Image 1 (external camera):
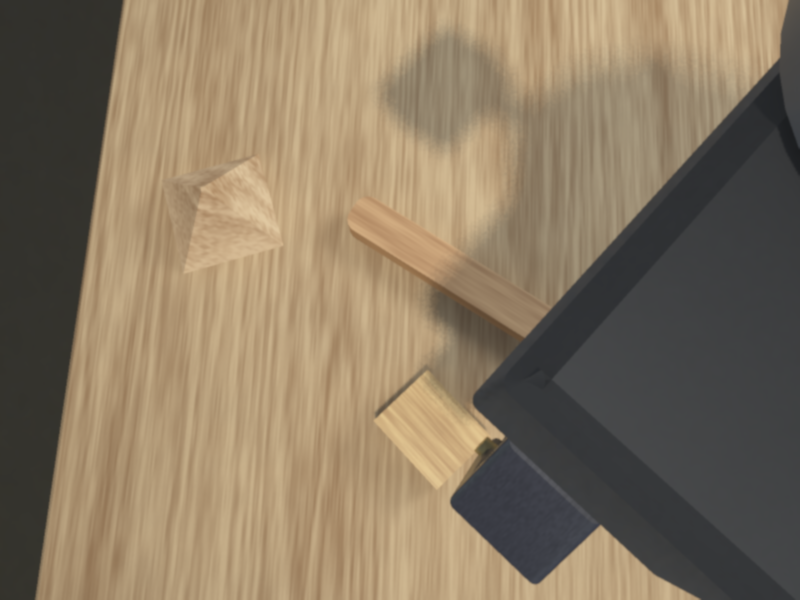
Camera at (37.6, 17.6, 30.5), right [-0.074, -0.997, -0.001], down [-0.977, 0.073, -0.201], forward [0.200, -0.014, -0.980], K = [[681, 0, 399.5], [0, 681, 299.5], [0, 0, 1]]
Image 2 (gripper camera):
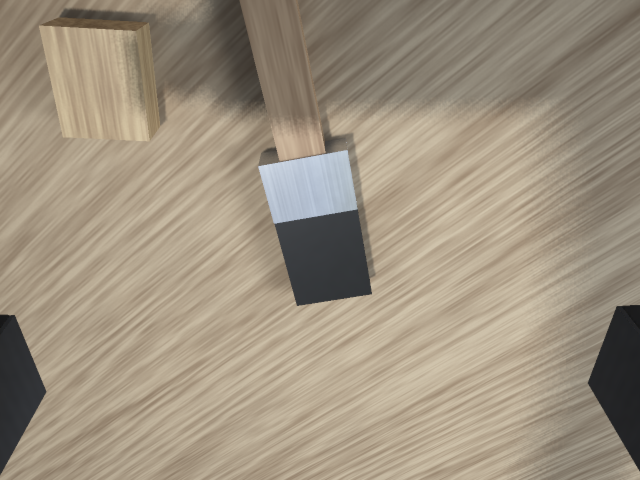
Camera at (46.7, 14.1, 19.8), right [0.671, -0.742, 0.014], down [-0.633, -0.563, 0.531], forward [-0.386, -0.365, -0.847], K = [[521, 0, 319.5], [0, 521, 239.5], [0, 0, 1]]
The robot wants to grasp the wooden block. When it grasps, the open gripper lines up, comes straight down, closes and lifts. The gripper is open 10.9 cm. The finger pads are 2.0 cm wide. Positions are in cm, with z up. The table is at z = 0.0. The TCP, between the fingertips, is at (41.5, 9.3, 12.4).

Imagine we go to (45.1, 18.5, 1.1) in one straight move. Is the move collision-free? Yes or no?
Yes
